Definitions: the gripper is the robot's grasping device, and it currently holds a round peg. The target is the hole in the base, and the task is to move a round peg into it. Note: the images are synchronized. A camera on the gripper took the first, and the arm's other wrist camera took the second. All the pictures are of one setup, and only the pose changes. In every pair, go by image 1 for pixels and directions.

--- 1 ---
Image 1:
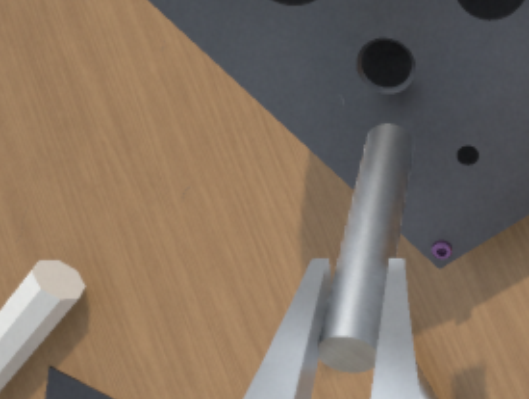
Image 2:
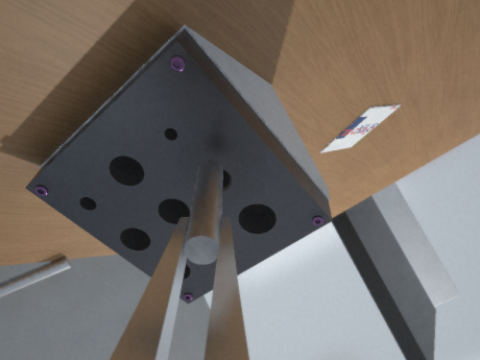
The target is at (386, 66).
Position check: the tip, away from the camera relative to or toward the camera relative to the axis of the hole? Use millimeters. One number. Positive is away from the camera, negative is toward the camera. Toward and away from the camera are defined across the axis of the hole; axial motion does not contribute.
11.6

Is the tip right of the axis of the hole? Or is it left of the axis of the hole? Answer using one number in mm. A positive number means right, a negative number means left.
3.5

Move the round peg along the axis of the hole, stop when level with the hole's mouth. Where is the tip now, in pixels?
(394, 115)

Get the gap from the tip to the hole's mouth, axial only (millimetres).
12.4

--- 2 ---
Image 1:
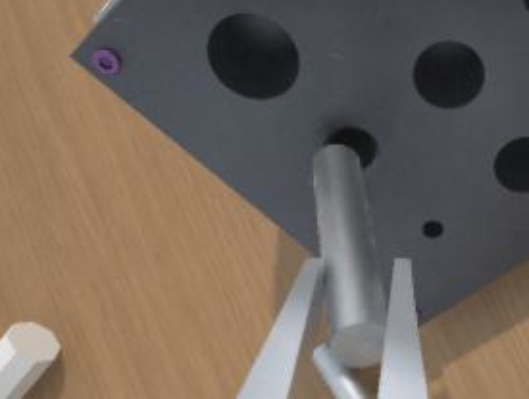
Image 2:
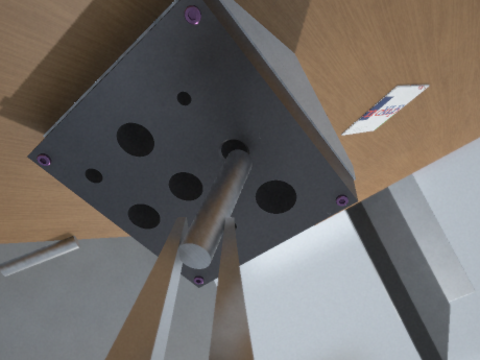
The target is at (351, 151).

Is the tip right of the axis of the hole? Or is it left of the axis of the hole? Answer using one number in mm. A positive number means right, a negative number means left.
-2.9

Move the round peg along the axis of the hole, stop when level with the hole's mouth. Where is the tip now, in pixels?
(338, 150)

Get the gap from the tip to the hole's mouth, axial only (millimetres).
6.5

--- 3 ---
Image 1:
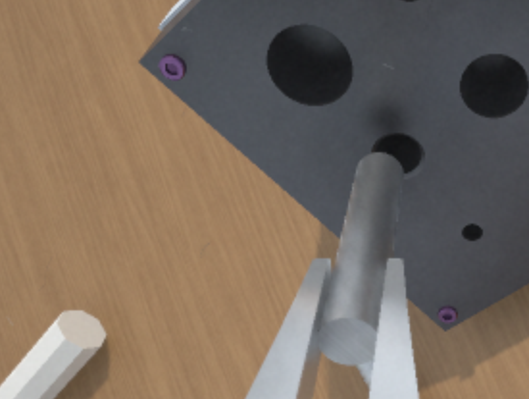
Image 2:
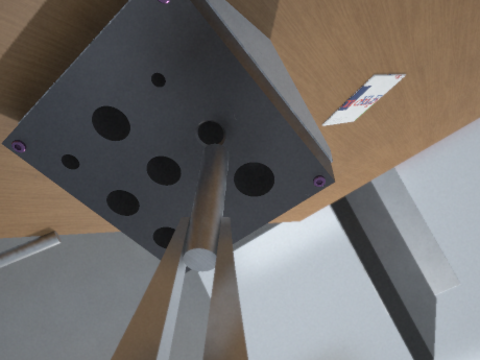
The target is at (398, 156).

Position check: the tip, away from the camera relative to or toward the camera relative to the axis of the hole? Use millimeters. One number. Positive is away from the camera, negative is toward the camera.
-2.3

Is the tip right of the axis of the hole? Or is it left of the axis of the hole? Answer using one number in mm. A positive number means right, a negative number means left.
-3.6

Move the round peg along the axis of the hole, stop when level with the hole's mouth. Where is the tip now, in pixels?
(384, 146)

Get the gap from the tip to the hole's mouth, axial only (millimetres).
12.1

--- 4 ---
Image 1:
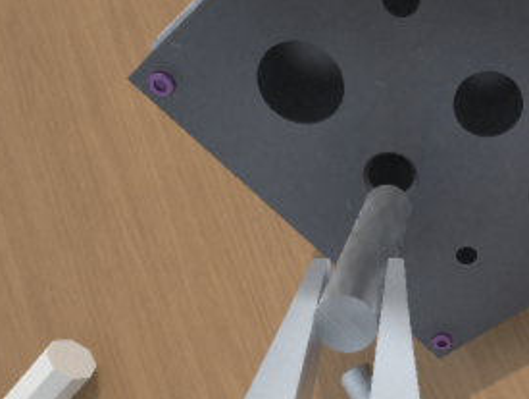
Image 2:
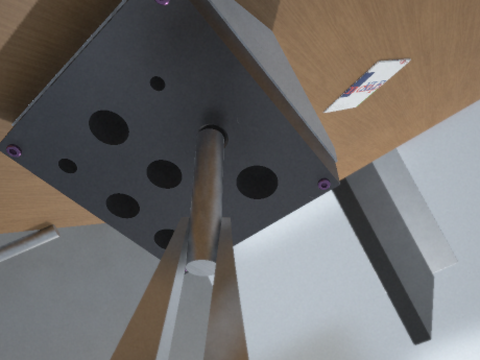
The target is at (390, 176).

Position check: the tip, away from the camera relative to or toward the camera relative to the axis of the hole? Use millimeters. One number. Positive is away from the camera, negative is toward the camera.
3.9

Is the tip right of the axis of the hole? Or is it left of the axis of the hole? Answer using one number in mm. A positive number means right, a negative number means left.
0.6

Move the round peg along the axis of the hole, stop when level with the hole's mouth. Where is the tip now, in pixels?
(390, 191)

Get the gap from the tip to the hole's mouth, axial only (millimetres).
7.2

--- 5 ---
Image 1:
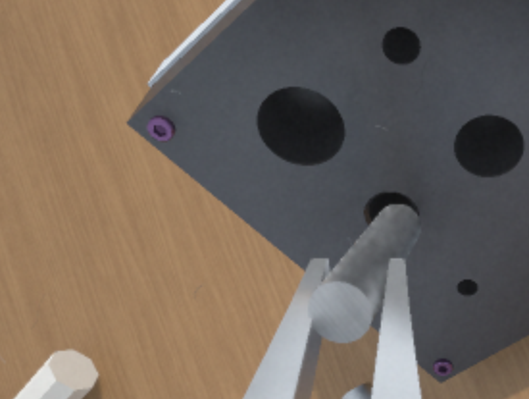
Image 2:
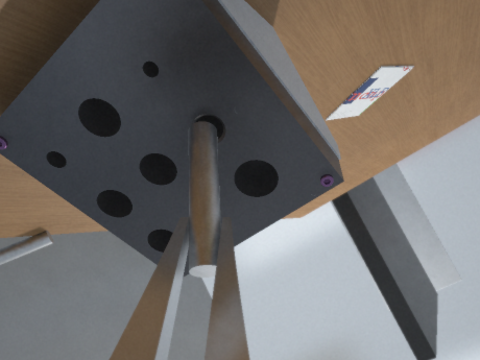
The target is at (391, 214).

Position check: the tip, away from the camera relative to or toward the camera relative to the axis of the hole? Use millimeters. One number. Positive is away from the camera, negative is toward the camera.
0.7

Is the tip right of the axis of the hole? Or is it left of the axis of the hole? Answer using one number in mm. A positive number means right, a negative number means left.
2.0

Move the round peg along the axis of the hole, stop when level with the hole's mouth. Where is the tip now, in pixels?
(399, 218)

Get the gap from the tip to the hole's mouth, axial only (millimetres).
3.3

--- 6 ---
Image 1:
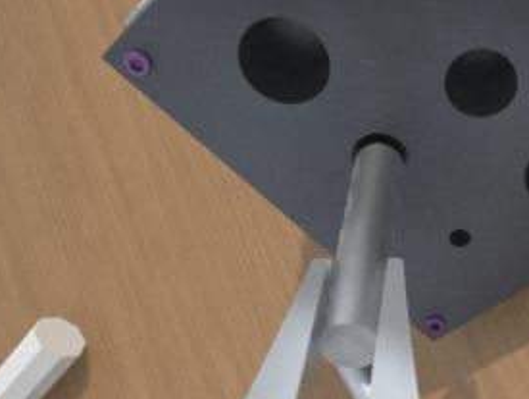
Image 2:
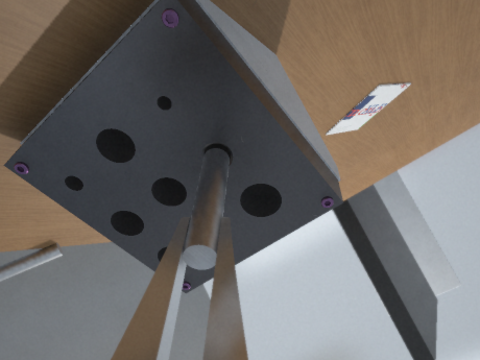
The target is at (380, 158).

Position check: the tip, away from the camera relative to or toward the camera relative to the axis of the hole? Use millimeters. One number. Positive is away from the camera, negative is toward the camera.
0.0

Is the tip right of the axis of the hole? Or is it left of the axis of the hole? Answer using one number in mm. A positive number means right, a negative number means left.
0.0

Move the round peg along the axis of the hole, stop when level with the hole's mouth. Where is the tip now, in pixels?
(380, 158)

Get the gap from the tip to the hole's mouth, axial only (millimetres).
2.6
